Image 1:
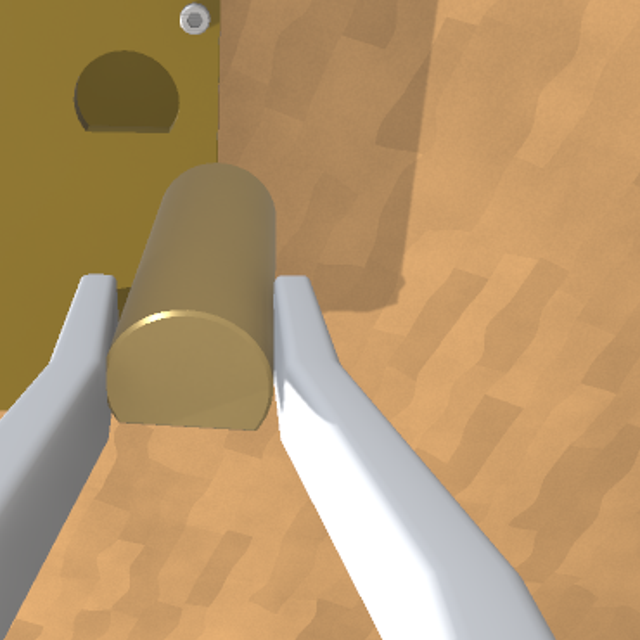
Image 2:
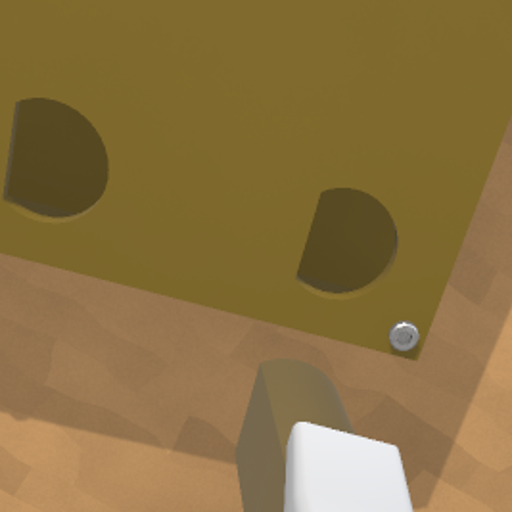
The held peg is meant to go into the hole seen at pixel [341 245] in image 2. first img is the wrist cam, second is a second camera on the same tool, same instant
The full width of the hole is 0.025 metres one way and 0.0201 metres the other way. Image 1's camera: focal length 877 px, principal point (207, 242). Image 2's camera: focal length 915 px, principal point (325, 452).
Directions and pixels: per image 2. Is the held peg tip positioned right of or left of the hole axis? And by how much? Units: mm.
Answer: left, 16.9 mm
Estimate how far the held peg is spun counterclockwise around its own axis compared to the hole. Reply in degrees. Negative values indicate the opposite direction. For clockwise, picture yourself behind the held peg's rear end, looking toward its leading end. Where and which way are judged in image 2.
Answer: 0
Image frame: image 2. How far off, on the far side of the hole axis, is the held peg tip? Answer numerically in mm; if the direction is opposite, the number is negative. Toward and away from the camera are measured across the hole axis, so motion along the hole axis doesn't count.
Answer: 16.9
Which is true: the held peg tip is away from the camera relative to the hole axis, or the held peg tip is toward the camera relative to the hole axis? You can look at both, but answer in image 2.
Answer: away
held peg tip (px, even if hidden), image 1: (217, 217)
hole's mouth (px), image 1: (126, 102)
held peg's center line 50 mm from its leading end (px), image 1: (194, 344)
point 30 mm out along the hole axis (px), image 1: (111, 150)
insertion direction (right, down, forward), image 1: [0.02, -0.47, 0.88]
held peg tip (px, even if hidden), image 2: (280, 414)
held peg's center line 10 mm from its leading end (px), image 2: (287, 438)
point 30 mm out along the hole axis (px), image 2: (353, 293)
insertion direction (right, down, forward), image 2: [-0.07, -0.50, 0.86]
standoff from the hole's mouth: 42.8 mm
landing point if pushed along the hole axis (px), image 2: (276, 327)
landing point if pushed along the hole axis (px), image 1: (220, 138)
